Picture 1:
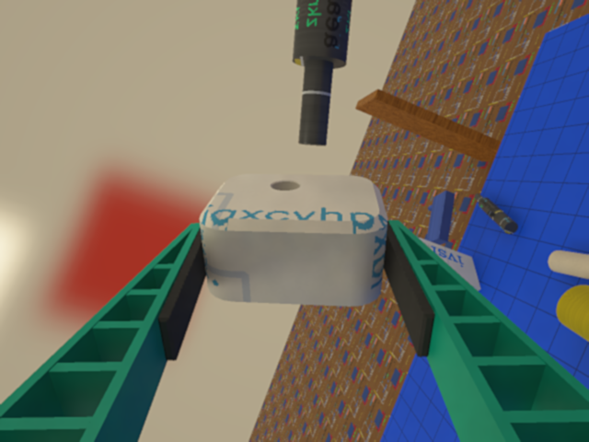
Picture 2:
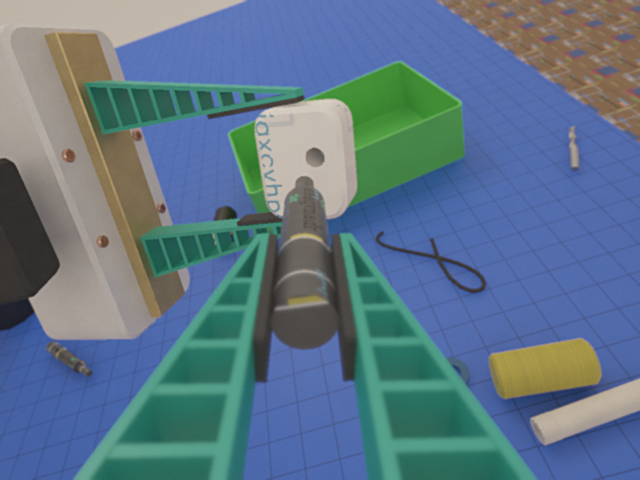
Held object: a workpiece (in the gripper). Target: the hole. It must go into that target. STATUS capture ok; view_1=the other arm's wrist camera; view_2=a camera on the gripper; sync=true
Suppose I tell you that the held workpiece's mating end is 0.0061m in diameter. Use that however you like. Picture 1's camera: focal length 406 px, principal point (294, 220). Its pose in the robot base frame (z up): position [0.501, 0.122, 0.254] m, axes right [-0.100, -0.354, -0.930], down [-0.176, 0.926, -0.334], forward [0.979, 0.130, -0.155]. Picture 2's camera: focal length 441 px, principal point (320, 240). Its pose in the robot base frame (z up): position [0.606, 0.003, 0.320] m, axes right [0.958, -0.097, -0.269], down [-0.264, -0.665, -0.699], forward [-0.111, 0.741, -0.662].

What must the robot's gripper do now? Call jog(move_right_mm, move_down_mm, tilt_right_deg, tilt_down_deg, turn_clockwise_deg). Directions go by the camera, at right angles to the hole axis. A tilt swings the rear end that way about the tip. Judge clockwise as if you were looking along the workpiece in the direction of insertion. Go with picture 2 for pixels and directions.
jog(0.6, -6.3, -17, -2, 0)
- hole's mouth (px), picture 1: (285, 185)
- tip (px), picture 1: (312, 144)
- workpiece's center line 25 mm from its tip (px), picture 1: (322, 23)
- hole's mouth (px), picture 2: (314, 157)
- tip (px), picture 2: (304, 184)
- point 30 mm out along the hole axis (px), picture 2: (283, 183)
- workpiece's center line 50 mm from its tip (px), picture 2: (304, 261)
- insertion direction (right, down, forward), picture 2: [0.26, -0.39, 0.88]
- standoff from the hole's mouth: 9.8 mm
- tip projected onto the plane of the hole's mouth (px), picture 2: (313, 176)
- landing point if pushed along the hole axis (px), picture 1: (312, 187)
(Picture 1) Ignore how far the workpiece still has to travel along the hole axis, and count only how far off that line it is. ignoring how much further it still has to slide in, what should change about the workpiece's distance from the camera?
make it farther
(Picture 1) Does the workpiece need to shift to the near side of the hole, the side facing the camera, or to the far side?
far
